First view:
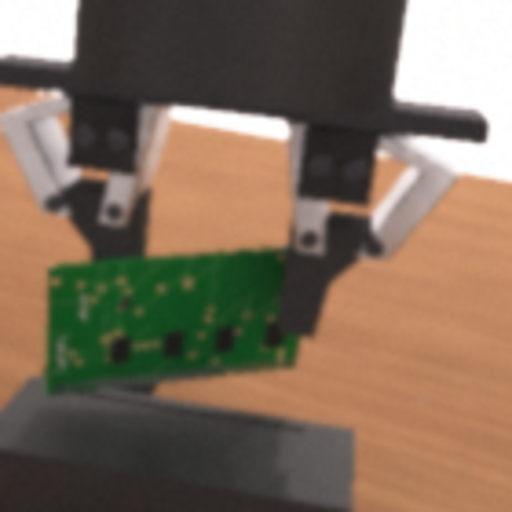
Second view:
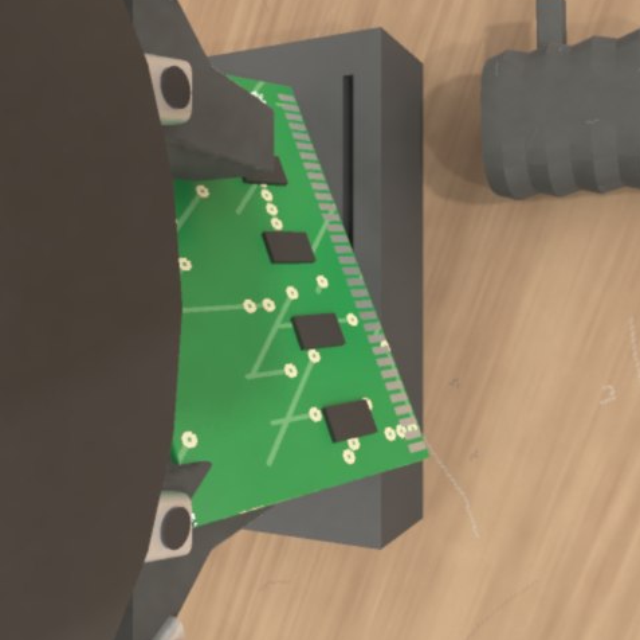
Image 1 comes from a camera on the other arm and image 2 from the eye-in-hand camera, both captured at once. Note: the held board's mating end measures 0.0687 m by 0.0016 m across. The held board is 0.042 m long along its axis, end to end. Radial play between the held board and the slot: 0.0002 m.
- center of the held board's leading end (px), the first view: (174, 380)
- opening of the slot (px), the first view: (174, 408)
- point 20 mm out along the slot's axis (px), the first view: (182, 338)
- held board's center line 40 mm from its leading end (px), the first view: (186, 262)
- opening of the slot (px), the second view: (348, 271)
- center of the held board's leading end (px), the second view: (353, 260)
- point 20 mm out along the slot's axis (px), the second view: (292, 265)
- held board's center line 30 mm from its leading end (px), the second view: (199, 262)
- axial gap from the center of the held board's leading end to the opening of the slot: 6.5 mm
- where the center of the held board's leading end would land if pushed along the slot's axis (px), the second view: (368, 262)
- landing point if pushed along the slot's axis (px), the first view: (171, 402)
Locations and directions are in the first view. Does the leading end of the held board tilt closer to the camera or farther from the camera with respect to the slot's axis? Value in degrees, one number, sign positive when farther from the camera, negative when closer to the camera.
21.1
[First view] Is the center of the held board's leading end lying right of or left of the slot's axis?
left
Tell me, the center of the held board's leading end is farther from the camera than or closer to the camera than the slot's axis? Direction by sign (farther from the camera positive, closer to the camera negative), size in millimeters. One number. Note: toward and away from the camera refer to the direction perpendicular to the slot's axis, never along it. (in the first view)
4.1
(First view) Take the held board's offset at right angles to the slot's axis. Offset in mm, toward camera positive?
-4.1 mm
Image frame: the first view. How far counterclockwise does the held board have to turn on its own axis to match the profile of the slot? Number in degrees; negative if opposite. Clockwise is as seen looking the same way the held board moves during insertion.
-25.9
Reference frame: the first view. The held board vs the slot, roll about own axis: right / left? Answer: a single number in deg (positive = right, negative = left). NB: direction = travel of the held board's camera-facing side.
25.9
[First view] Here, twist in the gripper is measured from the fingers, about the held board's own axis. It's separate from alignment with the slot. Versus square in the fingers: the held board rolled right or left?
right
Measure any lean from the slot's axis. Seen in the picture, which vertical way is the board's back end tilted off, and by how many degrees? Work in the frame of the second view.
Down, 5.6°
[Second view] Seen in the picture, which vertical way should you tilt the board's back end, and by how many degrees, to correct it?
Up, 5.6°
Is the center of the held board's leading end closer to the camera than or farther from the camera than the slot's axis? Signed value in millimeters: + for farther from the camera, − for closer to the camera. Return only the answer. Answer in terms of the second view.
-3.7
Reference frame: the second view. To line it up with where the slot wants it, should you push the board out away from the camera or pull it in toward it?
Push out
